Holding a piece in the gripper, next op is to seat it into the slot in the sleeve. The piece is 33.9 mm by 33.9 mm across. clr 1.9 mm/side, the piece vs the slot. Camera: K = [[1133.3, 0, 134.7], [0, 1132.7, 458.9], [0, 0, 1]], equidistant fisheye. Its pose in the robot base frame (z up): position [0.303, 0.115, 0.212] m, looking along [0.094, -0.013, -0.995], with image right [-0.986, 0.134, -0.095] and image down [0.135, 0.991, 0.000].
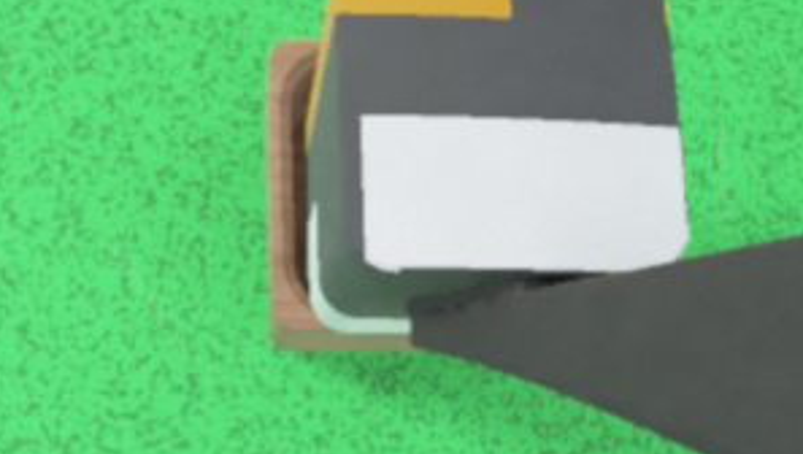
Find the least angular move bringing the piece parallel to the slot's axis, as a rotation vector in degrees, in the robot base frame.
[0, 0, 0]

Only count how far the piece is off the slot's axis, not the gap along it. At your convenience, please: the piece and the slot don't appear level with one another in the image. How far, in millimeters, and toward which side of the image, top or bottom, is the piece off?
Toward the bottom, 6.1 mm

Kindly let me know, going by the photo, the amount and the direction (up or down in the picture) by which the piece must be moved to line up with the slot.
Up, 6.1 mm

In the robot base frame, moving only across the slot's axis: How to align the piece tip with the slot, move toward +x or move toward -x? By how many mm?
-x, 0.9 mm

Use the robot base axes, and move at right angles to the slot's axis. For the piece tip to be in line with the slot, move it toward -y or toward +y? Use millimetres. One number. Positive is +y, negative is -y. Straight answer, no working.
-6.0

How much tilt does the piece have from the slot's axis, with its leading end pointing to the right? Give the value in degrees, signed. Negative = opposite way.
0

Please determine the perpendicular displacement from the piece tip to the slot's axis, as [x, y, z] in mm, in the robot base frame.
[-0.9, -6.0, 0.0]

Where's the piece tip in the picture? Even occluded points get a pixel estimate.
[430, 211]

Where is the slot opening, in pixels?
[422, 181]

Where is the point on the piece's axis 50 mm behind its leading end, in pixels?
[513, 100]

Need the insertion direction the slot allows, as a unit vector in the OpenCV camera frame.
[0.10, 0.00, 1.00]

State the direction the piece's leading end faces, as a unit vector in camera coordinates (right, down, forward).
[0.10, 0.00, 1.00]

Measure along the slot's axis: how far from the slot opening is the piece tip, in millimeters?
7.2 mm

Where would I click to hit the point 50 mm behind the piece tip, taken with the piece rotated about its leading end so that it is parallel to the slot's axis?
[513, 100]

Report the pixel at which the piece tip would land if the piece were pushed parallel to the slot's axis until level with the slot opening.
[422, 221]
